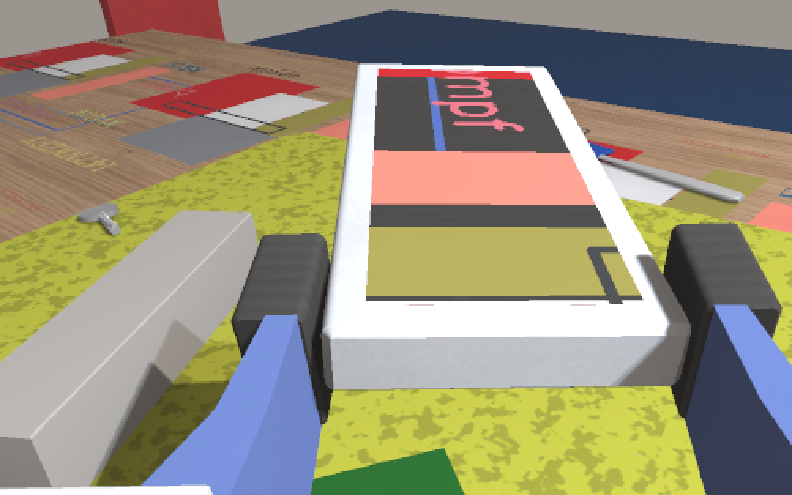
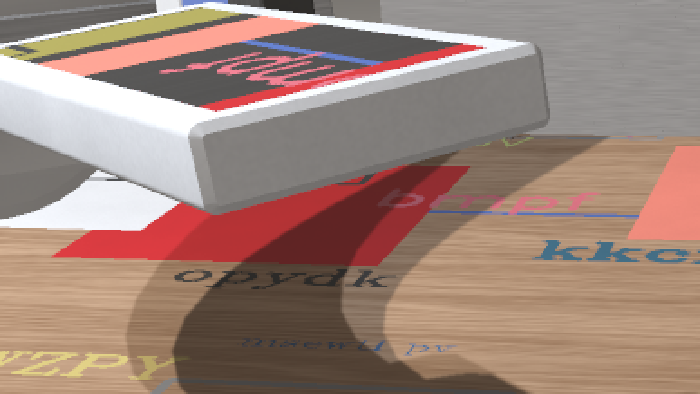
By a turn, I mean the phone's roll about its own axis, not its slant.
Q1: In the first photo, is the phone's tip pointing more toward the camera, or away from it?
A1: Away
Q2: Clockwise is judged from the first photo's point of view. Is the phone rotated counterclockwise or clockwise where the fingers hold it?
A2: Clockwise
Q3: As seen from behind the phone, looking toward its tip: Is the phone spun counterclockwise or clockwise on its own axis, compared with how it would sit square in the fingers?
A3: Clockwise
